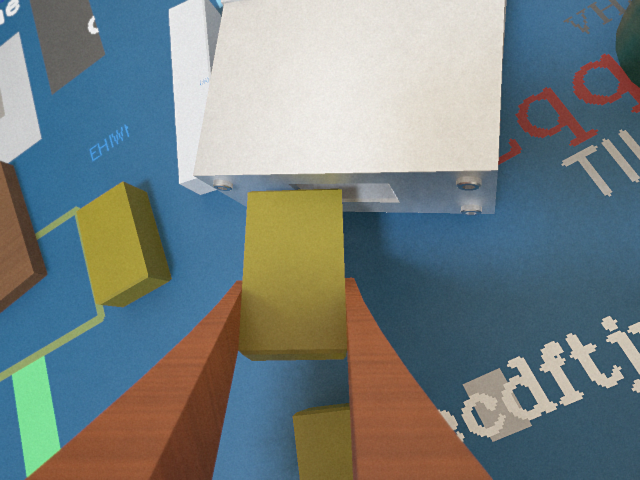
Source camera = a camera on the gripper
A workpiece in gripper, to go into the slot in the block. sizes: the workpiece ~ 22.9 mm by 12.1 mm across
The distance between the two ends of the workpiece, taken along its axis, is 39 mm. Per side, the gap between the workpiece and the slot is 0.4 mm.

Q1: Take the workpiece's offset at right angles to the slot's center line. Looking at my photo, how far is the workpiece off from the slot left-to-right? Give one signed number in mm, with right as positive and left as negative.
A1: -12.0 mm
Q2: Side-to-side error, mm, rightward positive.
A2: -12.0 mm
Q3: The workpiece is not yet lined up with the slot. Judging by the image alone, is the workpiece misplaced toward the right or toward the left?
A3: Toward the left
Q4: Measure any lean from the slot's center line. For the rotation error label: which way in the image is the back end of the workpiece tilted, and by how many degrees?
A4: Right, 7°
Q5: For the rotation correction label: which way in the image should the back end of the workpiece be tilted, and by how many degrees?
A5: Left, 7°
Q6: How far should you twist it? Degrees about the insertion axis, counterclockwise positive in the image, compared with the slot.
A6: +17
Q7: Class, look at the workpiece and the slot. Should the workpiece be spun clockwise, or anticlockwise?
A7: anticlockwise
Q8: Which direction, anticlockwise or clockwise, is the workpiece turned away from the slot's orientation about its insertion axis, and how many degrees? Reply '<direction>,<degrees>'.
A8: clockwise,17
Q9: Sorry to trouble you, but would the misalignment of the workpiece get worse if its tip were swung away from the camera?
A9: Yes
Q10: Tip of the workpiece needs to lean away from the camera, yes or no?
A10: No
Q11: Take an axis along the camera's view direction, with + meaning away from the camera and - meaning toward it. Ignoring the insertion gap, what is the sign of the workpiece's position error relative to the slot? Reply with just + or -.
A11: +
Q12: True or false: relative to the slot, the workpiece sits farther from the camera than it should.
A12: True
